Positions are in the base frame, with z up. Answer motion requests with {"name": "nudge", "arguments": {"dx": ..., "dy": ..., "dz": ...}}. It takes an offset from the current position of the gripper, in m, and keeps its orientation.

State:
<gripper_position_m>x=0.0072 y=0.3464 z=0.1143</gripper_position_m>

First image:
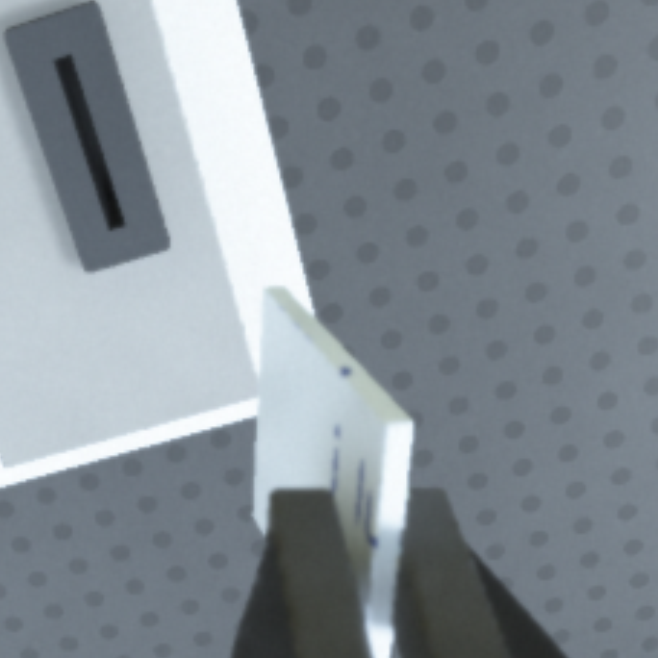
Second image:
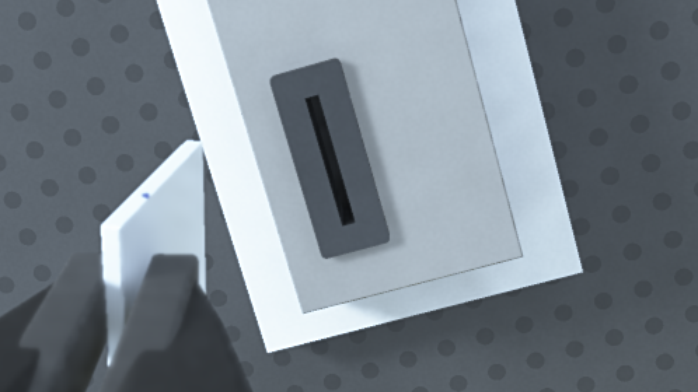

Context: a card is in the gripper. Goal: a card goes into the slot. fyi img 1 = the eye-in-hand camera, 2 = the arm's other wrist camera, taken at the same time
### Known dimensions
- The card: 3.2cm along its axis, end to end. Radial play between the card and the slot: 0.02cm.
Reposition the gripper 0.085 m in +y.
{"name": "nudge", "arguments": {"dx": 0.0000, "dy": 0.0850, "dz": 0.0000}}
